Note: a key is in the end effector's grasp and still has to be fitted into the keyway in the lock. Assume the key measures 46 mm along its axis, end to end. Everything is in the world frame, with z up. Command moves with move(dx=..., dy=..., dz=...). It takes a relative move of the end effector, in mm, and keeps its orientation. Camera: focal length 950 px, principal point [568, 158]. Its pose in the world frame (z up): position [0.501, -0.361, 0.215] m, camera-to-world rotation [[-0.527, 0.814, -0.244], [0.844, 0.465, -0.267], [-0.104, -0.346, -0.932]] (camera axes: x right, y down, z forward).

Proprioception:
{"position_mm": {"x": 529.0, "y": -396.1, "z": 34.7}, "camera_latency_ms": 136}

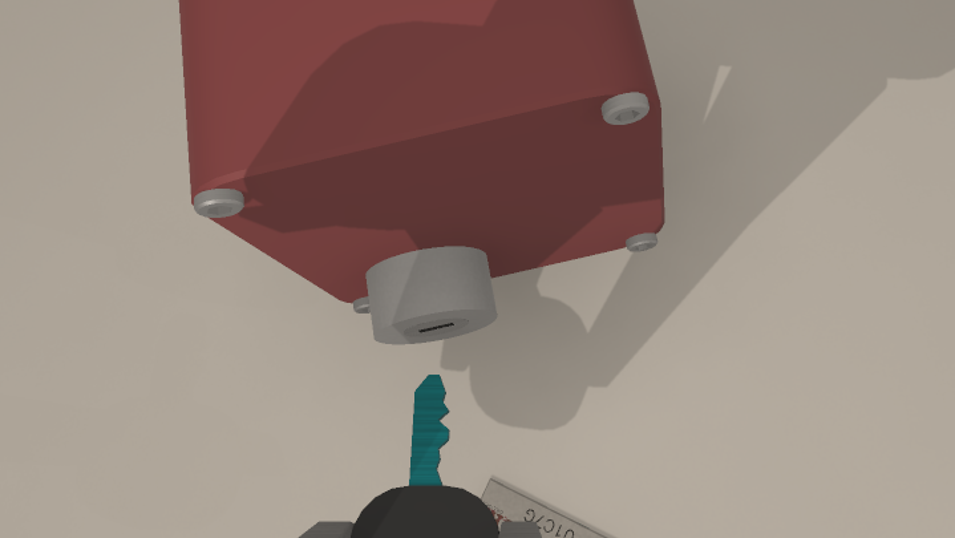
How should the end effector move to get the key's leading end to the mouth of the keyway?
move(dx=-7.7, dy=-5.9, dz=-3.2)
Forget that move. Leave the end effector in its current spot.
move(dx=0.0, dy=0.0, dz=0.0)
